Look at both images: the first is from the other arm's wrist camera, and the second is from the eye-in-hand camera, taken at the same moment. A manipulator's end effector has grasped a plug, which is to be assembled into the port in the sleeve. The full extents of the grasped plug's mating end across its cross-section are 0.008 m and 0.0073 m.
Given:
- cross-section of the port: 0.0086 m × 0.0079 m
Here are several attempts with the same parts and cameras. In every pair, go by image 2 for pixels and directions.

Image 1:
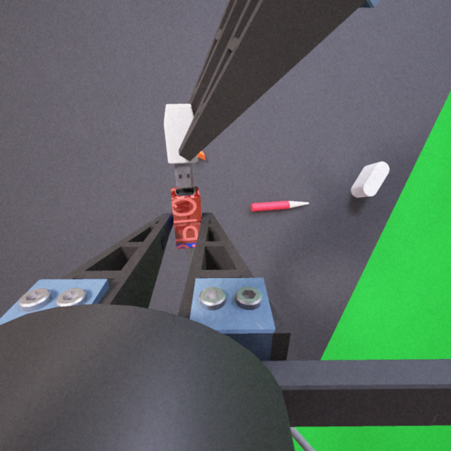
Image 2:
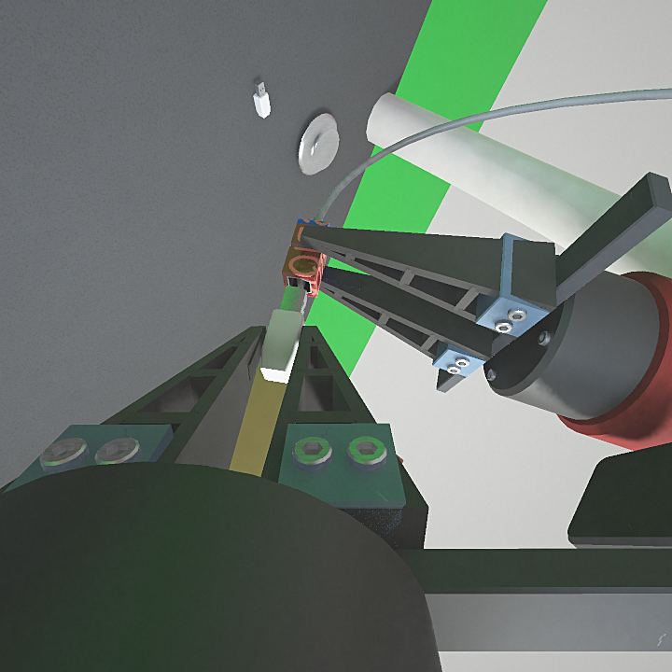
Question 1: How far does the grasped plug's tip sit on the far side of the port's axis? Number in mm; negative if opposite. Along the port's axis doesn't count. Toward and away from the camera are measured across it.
0
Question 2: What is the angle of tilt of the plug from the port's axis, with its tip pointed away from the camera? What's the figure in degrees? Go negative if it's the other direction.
-1
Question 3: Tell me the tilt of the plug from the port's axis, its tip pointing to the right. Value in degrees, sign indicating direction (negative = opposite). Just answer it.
0
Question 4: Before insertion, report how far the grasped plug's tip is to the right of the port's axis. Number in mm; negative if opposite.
0
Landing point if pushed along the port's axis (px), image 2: [299, 285]
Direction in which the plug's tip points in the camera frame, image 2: [0.17, -0.85, 0.49]

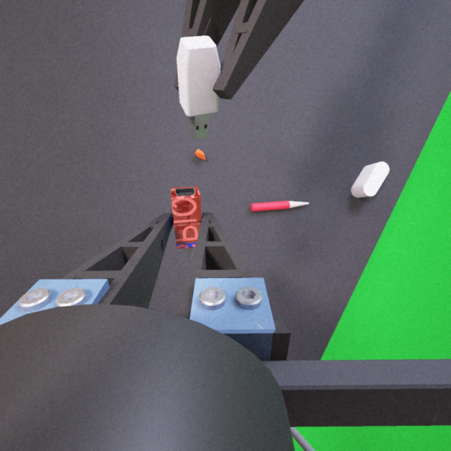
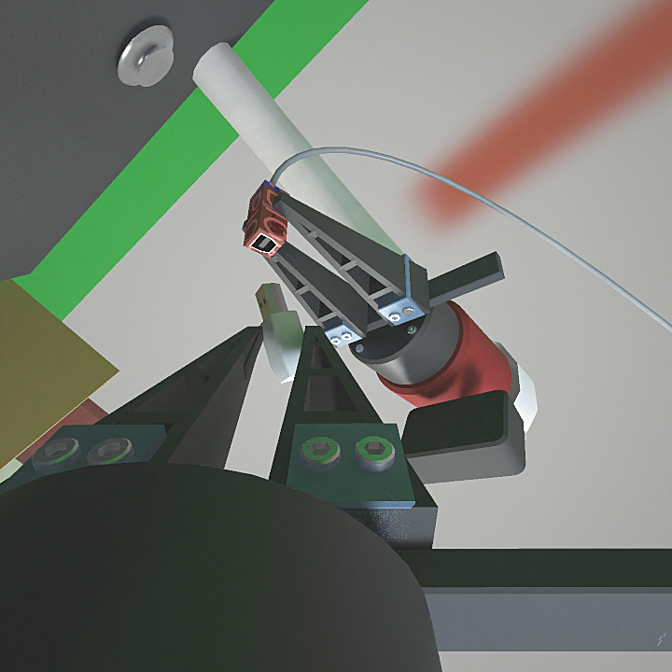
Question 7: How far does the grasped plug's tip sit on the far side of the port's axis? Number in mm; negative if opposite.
-7
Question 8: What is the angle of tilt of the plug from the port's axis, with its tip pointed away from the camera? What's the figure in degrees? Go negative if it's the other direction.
-12
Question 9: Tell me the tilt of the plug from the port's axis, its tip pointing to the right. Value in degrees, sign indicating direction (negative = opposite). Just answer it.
-22
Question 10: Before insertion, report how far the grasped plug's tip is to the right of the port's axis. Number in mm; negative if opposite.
3
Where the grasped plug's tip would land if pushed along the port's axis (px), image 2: [273, 233]
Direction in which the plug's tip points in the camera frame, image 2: [-0.32, -0.93, 0.21]

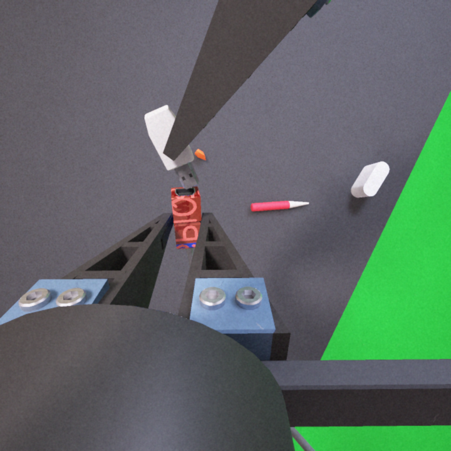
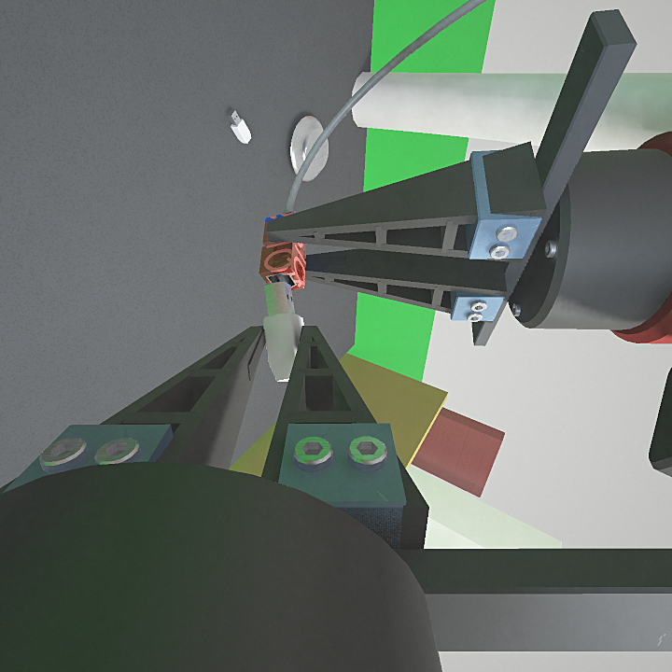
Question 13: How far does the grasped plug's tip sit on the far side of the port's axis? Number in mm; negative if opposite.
-3
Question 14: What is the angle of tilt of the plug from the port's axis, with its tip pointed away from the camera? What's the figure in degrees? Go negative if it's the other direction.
-17
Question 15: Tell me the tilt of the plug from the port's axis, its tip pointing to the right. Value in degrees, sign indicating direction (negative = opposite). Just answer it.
-13
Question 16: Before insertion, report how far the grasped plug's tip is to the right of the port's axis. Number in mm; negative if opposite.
-1
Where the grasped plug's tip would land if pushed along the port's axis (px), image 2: [278, 276]
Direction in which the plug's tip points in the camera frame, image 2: [-0.17, -0.97, 0.18]

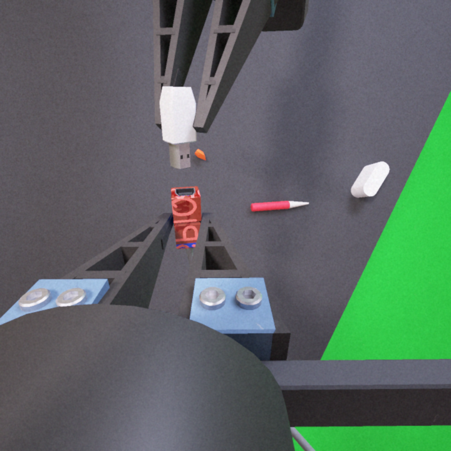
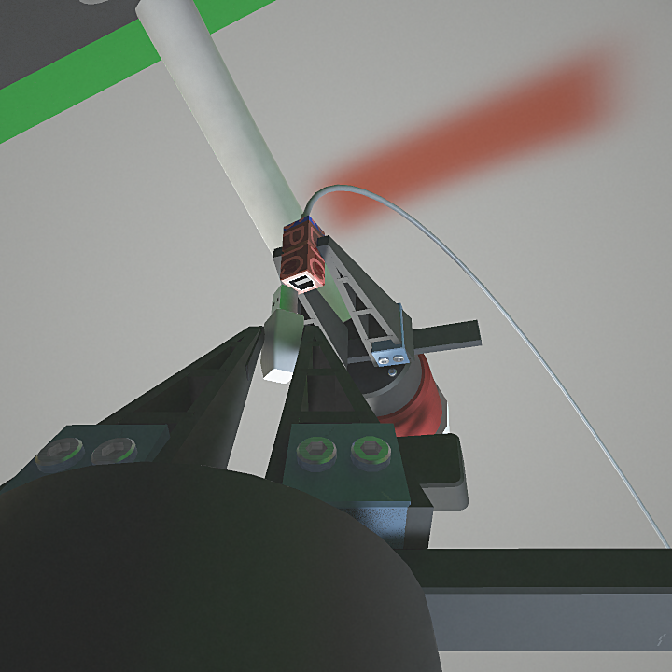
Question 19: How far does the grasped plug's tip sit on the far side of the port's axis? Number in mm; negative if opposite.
-7
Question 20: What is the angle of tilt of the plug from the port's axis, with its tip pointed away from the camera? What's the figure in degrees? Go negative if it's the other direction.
2
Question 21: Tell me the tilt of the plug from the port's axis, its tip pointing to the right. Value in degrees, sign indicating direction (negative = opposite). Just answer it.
0
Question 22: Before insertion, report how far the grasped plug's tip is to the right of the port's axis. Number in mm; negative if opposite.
-6
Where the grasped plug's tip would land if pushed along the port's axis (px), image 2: [287, 271]
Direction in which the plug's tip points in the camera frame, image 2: [0.00, -0.87, 0.49]

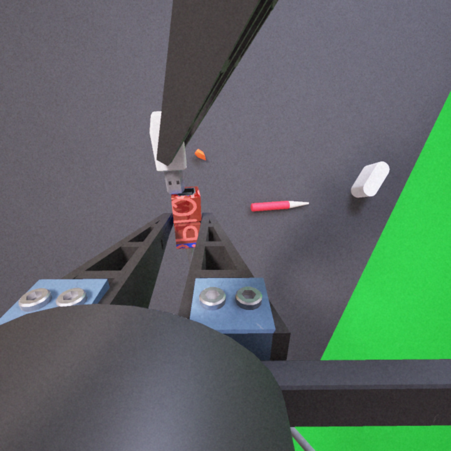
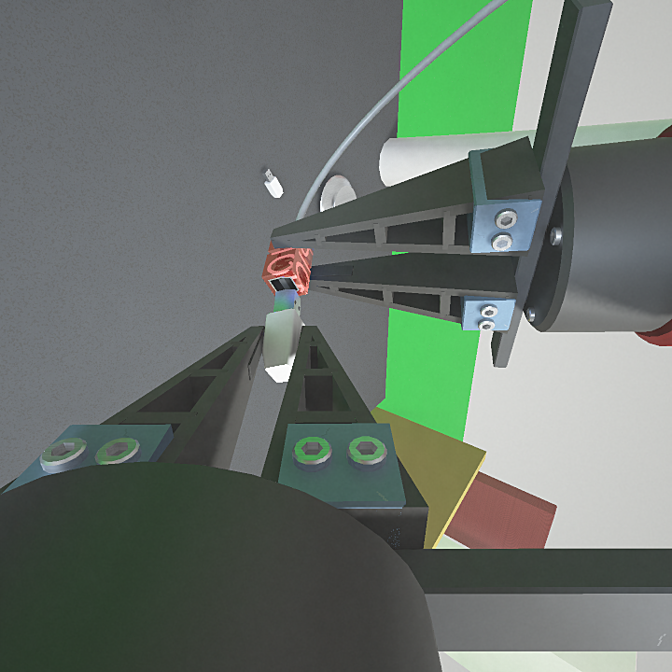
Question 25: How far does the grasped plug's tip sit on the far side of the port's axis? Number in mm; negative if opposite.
4
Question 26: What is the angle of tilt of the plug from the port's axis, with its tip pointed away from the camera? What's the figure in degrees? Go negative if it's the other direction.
-1
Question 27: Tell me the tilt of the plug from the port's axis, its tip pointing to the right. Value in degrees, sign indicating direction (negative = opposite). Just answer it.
-4
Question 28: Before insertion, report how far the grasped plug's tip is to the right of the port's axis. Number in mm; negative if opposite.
2
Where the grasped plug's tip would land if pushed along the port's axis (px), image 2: [289, 294]
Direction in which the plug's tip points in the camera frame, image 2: [-0.01, -0.80, 0.60]

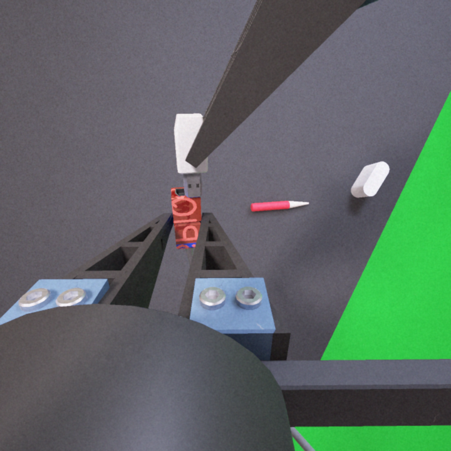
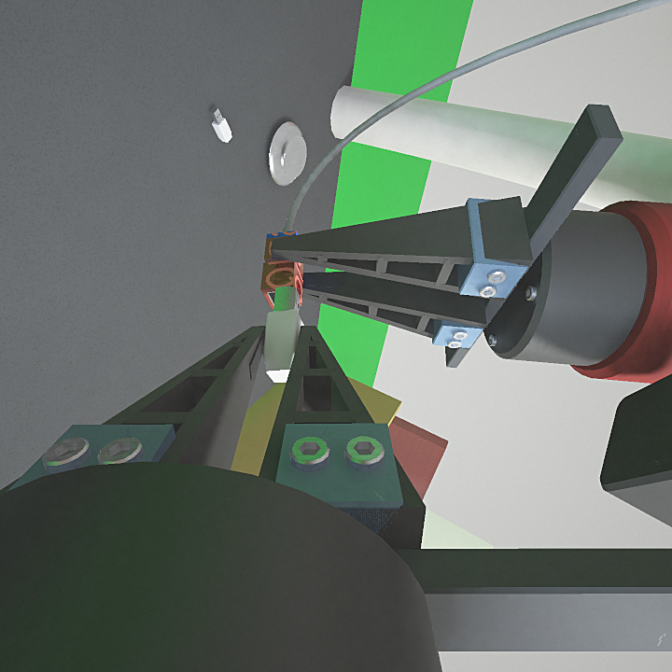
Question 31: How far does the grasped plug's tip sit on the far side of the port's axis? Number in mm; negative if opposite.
-5
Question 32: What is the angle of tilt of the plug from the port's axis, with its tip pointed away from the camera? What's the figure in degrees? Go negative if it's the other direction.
0
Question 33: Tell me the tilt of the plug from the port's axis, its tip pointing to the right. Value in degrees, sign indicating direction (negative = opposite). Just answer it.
0
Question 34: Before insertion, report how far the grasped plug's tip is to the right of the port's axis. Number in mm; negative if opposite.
2
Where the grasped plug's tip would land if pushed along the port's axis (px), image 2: [288, 292]
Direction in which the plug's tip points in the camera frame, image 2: [0.00, -0.87, 0.50]
